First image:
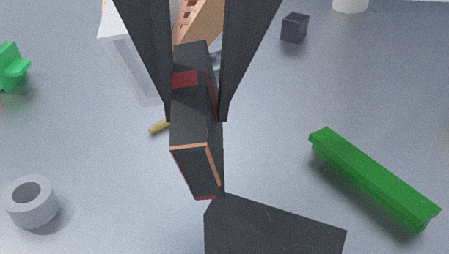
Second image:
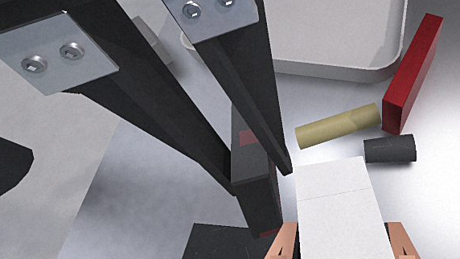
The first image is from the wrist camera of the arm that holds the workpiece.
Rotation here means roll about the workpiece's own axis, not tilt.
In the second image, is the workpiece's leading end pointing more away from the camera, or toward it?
toward

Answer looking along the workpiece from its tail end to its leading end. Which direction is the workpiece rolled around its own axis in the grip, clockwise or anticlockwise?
anticlockwise

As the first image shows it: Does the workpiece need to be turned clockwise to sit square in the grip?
yes

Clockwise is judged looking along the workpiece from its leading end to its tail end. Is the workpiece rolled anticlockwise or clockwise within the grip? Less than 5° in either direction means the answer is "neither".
clockwise

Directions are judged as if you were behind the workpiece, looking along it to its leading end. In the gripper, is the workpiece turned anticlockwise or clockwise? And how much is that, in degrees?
anticlockwise, 12°
